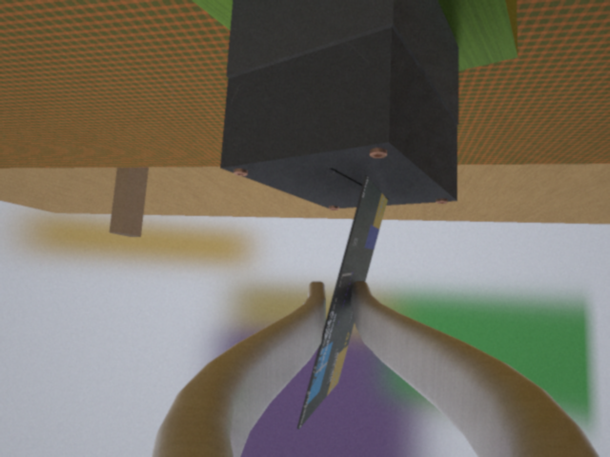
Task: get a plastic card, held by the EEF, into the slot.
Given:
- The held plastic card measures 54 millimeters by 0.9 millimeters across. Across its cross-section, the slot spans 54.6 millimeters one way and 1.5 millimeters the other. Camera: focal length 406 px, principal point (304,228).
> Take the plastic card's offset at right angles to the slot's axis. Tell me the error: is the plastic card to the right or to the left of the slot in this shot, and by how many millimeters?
To the right, 6.0 millimeters
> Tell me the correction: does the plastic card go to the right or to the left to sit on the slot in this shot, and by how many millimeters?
To the left, 6.0 millimeters
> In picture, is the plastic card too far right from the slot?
Yes
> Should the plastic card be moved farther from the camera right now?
Yes
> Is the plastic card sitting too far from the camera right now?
No
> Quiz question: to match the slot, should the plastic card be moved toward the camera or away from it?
Away from it
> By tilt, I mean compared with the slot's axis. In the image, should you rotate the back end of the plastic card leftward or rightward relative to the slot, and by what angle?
Rightward, 13°
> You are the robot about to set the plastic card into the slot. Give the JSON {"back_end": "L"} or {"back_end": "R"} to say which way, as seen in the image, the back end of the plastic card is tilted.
{"back_end": "L"}
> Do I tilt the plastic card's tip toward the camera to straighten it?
No.
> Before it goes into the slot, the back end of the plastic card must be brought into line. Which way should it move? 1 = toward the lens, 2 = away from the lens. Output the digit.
1
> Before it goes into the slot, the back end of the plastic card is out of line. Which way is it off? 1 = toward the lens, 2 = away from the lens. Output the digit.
2
